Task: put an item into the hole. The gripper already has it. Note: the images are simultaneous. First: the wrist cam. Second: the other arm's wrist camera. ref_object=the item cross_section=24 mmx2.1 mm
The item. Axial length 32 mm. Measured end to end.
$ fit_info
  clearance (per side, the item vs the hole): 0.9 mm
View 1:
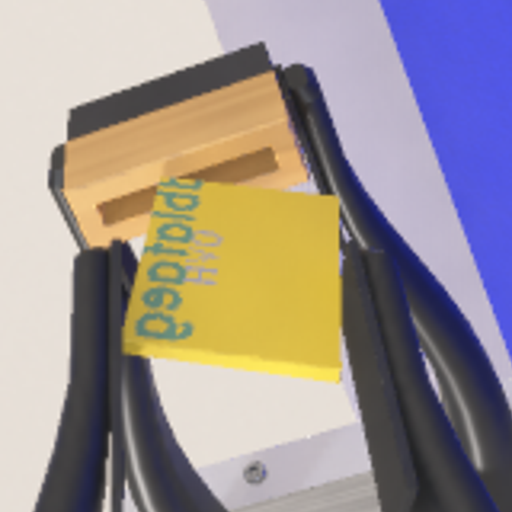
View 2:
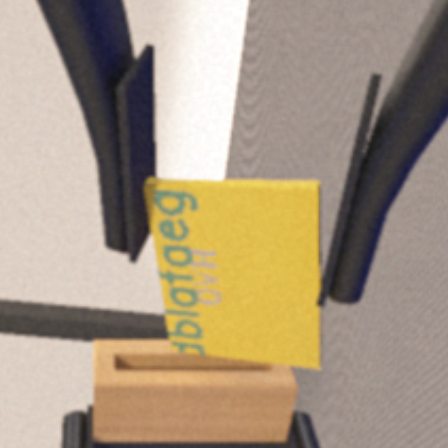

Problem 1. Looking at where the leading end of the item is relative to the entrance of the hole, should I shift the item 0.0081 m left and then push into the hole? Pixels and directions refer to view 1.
No. Tilt the item's rear end 11 degrees right, pivoting on its leading end. Twist it 22 degrees counterclockwise, as seen from its rear end. Then make that move, and push it straight in.
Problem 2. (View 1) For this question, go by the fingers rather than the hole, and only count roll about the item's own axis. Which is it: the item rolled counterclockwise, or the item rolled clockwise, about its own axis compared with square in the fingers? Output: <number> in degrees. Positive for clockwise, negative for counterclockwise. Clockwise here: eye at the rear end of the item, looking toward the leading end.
0
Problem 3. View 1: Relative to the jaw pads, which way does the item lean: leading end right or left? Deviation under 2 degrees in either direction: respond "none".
right
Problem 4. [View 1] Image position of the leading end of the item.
[247, 192]
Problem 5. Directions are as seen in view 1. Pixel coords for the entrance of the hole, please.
[187, 187]
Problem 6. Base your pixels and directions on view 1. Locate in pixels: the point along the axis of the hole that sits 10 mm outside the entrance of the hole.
[192, 230]
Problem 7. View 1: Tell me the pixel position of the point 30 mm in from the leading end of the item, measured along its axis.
[230, 349]
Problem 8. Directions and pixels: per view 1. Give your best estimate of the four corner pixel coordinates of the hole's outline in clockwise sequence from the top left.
[95, 205], [271, 146], [279, 169], [106, 226]
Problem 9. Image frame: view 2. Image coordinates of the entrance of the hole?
[192, 361]
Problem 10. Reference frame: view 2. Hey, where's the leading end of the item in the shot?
[244, 356]
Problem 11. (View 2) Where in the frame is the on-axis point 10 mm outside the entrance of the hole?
[197, 315]
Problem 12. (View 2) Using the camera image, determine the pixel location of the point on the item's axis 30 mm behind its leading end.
[229, 195]
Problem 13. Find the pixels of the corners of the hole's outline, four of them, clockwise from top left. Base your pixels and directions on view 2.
[114, 353], [267, 353], [272, 369], [115, 369]
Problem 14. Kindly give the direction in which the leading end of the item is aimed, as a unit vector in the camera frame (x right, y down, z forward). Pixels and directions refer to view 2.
[0.18, 0.81, 0.55]
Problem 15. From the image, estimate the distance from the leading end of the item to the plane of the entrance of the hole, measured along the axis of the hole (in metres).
0.0029 m
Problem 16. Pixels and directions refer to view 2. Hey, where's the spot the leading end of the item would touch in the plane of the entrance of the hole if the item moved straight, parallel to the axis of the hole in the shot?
[241, 369]
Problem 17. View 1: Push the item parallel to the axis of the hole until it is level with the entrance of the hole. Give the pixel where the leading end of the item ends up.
[245, 180]
